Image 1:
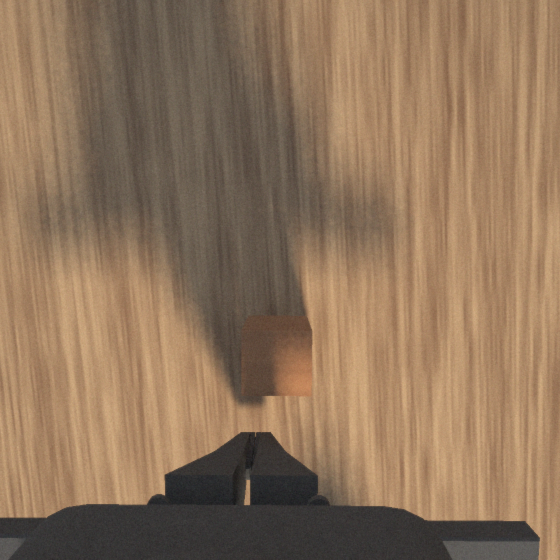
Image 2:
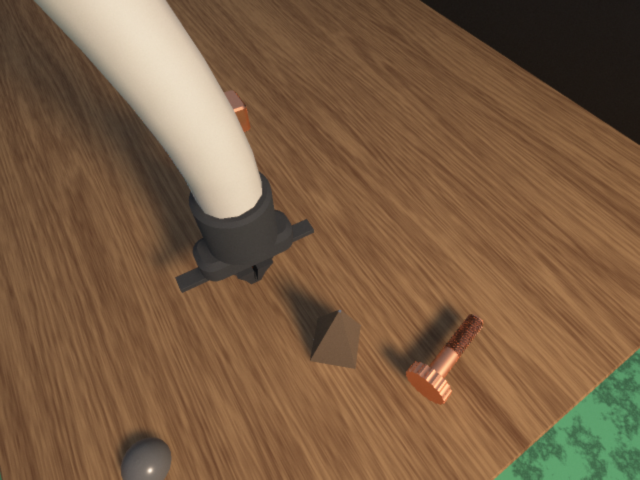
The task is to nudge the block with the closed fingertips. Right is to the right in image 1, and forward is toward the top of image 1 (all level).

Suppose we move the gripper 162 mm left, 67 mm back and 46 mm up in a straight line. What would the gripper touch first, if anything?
Nothing
